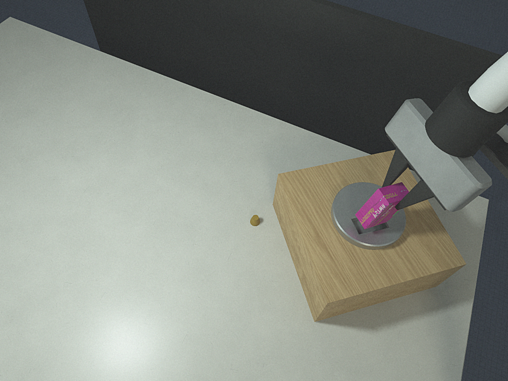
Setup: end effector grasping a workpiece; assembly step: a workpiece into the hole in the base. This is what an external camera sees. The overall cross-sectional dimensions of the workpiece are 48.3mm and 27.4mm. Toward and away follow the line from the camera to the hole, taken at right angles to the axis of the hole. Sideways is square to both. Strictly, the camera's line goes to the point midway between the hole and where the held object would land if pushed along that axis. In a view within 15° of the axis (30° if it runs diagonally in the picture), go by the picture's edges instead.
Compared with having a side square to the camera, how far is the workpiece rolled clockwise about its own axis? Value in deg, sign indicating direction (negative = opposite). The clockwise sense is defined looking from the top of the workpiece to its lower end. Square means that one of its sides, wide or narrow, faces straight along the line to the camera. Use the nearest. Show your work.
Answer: Across its lower end, its midline runs from [366, 211] to [375, 225]
Square to the camera, that would run from [364, 212] to [377, 224]
So it's rolled about 21° clockwise
Answer: 21
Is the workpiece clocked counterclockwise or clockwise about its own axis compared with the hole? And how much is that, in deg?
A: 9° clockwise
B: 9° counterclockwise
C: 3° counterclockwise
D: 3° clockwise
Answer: B
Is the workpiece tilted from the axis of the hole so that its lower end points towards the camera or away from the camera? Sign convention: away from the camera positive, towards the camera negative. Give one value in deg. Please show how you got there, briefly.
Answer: Lower end at [371, 218]
50 mm back along its center line: [388, 200]
If it were straight, that would be at [381, 201]
The difference has a component of 4.9 px away from the camera
At about 0.55 px/mm, that's 4.9 / 0.55 = 8.9 mm
Its top leans asin(8.9 / 50) = 10° that way, so its lower end points towards the camera
Answer: -10
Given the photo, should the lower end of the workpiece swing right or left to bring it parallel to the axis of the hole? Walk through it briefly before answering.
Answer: Lower end at [371, 218]
50 mm back along its center line: [388, 200]
If it were straight, that would be at [381, 201]
The difference has a component of 5.0 px right
At about 0.71 px/mm, that's 5.0 / 0.71 = 7.0 mm
Its top leans asin(7.0 / 50) = 8° that way, so its lower end points left
Answer: Right
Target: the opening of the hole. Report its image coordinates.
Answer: [369, 222]
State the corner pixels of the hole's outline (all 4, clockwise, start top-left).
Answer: [351, 218], [379, 211], [387, 226], [359, 233]
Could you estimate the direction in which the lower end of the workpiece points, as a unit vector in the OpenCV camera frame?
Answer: [-0.27, 0.57, 0.77]
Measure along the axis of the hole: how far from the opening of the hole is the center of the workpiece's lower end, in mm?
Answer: Can't tell exactly from this far: about 0 to 53 mm. A closer look would help.
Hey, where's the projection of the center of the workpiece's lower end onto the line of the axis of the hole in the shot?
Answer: [372, 218]
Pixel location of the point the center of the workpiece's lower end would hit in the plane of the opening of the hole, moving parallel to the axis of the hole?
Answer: [368, 222]
